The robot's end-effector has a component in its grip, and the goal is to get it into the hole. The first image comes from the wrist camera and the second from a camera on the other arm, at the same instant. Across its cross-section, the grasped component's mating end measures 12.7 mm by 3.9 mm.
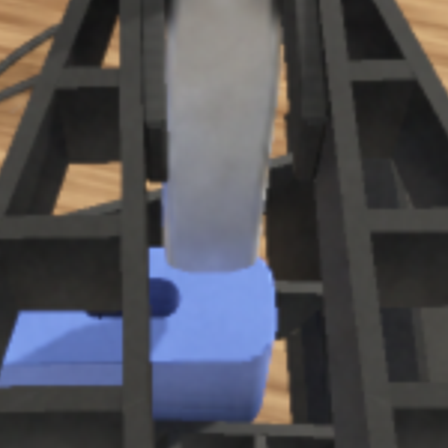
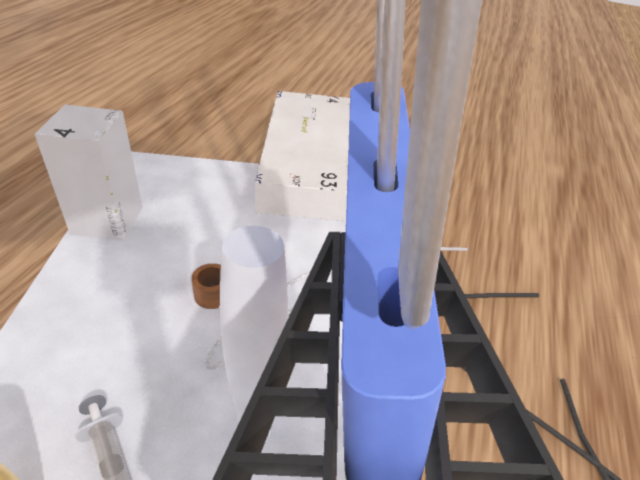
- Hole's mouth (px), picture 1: (129, 298)
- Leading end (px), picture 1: (210, 264)
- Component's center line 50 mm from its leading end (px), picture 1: (217, 114)
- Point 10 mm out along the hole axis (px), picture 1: (127, 276)
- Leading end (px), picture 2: (410, 309)
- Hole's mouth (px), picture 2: (393, 295)
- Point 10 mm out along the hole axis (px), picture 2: (397, 256)
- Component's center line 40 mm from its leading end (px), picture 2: (442, 46)
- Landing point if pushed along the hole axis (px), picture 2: (405, 347)
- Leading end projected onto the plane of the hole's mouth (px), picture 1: (209, 287)
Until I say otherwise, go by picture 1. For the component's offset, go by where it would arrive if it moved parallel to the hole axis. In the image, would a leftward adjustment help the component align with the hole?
Yes
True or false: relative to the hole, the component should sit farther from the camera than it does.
False
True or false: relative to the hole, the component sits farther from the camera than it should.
True
